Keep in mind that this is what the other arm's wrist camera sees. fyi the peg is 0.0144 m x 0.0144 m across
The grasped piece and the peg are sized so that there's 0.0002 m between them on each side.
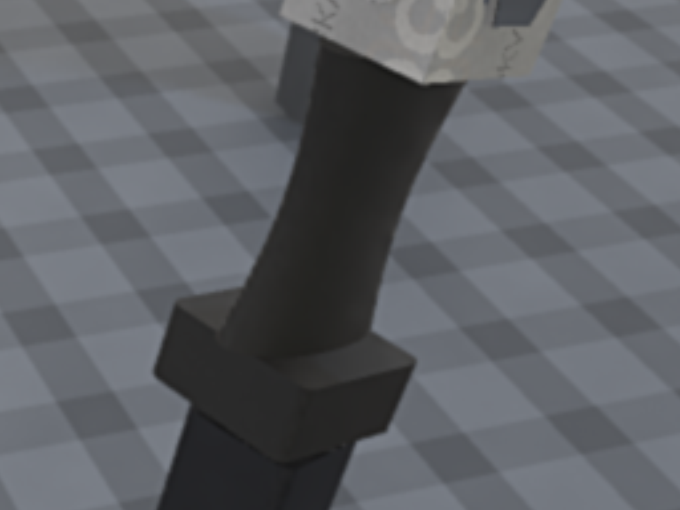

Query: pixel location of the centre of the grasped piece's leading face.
x=269, y=403
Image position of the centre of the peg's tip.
x=274, y=420
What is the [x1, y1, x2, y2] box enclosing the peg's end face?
[182, 372, 365, 473]
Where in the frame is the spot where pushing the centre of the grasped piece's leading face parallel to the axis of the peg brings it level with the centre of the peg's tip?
x=263, y=419
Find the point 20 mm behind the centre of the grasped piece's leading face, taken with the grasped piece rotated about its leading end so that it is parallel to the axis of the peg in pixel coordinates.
x=329, y=232
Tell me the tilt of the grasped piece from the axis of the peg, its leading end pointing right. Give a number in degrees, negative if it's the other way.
-1
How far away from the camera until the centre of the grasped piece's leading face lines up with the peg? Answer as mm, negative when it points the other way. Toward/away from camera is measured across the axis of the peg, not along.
+0.7
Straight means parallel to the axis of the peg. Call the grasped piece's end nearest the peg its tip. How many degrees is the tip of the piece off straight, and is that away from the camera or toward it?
3°, toward the camera
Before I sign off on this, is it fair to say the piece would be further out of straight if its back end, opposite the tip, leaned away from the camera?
Yes
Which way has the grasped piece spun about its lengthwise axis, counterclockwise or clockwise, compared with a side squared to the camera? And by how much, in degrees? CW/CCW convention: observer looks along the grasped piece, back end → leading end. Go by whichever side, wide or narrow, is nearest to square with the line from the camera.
32° clockwise
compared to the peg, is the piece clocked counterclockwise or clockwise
clockwise
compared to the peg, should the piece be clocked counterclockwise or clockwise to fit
counterclockwise
